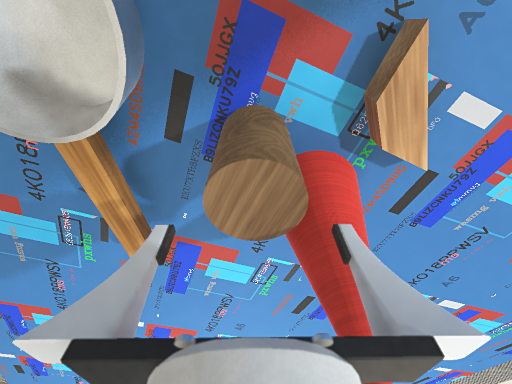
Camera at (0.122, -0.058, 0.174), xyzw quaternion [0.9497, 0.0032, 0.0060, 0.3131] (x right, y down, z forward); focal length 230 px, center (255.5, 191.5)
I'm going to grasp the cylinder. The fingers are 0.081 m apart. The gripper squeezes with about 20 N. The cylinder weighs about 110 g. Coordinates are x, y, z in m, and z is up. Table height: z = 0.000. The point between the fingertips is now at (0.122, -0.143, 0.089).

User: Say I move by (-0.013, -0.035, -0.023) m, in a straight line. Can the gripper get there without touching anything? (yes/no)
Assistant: no

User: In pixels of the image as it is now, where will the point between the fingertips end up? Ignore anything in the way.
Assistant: (234, 239)

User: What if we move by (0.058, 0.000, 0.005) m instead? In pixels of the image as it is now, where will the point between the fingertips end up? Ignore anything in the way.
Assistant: (370, 234)

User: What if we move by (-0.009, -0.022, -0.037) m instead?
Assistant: (240, 211)

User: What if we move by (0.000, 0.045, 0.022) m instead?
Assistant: (254, 177)

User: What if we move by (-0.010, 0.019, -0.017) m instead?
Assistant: (234, 179)
